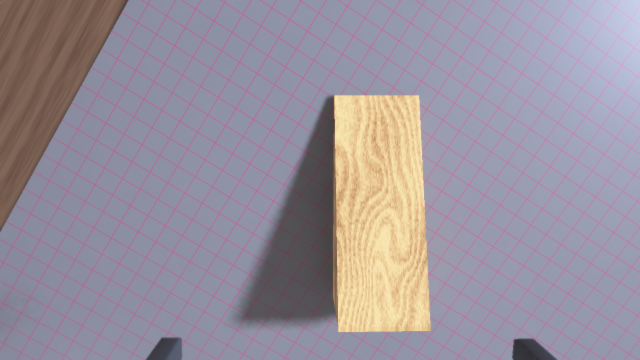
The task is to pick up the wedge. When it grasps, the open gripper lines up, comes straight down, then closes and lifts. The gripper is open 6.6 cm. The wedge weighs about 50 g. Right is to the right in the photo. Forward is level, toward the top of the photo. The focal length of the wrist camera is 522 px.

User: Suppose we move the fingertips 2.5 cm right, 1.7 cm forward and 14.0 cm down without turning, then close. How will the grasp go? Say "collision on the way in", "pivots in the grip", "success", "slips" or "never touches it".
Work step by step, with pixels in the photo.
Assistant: Open fingertips: (306, 160) and (449, 162)
Their height above the table: 0.8 cm
Way in: clear.
The fingers overlap it by 0.8 cm from their tips.
Width at the pads: 3.8 cm
Once gripped, the pads press on it head-on.
Weight: about 50 g
Center of mass: (377, 234), 3.3 cm horizontally from the middle of where it's gripped
The pads can hold that.
Answer: success

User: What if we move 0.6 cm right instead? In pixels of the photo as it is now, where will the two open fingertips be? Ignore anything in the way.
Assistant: (212, 347) and (542, 348)
